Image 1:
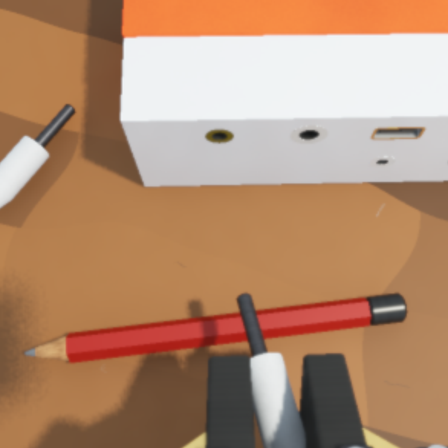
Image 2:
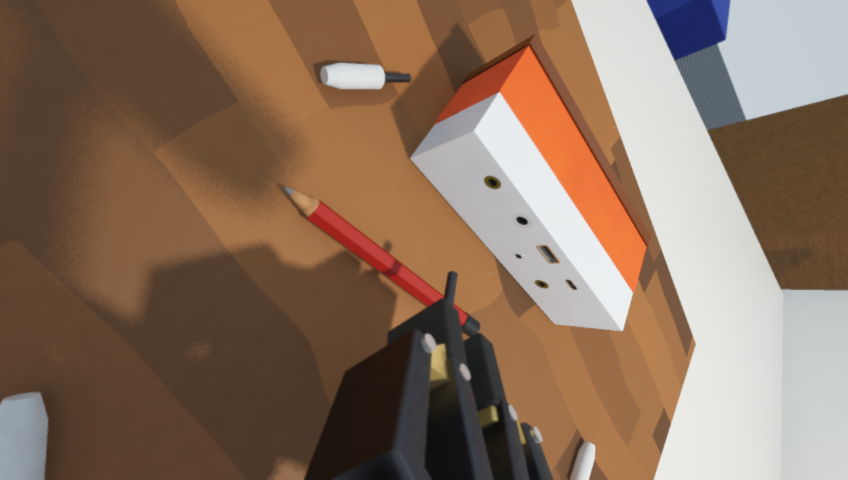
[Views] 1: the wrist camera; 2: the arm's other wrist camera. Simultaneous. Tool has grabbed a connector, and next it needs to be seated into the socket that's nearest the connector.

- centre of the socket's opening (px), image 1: (219, 136)
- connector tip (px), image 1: (243, 295)
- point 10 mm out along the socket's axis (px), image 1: (220, 169)
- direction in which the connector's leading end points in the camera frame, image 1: [-0.25, -0.84, 0.49]
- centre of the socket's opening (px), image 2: (492, 182)
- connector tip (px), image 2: (452, 272)
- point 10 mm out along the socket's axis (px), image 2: (483, 198)
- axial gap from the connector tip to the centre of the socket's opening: 45 mm
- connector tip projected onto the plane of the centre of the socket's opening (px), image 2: (496, 191)
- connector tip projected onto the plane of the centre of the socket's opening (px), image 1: (238, 138)
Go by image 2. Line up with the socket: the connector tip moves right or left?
left
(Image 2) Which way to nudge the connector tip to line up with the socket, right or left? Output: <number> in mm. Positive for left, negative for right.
+4
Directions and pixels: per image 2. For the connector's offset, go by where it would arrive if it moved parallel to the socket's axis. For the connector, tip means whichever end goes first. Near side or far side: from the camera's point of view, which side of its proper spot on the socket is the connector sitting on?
Far side
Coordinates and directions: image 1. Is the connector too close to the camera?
No.
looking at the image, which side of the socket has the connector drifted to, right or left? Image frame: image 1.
right
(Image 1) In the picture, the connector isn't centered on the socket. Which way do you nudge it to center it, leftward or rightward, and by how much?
Leftward, 5 mm
